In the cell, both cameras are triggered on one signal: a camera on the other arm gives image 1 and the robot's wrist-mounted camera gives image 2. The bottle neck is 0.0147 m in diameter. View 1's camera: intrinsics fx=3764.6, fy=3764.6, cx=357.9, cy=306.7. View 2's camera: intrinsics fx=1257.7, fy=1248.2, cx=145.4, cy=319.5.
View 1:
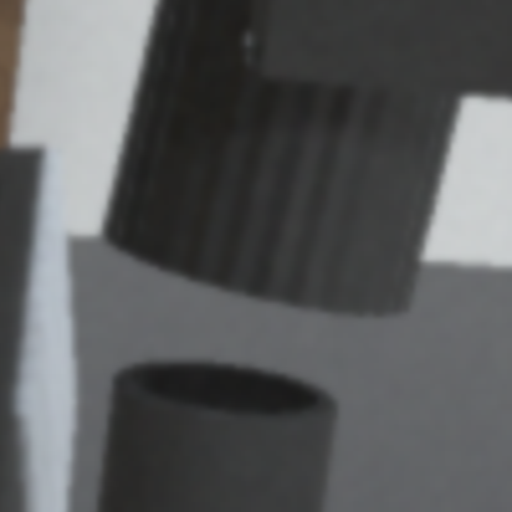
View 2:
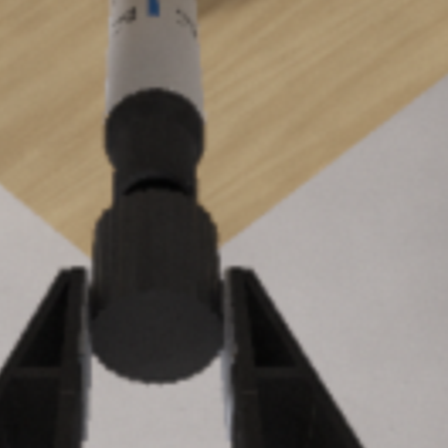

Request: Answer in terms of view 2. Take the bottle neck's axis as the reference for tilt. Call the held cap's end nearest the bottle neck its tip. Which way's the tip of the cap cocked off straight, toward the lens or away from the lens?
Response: Toward
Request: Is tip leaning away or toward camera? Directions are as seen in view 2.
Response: toward
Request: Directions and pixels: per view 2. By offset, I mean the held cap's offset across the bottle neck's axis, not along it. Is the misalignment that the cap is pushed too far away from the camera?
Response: Yes
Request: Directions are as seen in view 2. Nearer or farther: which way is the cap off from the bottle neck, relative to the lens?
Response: Farther
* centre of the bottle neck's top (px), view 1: (226, 388)
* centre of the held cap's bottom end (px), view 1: (255, 269)
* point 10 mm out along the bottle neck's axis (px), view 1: (245, 237)
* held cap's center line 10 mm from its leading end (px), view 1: (292, 119)
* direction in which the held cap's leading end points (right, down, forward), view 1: [-0.24, 0.95, 0.17]
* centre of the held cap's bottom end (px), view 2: (155, 238)
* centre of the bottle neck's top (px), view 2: (155, 207)
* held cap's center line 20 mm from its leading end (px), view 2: (156, 323)
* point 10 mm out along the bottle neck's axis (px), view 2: (155, 240)
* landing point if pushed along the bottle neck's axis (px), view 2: (155, 211)
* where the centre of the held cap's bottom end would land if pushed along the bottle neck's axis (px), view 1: (239, 389)
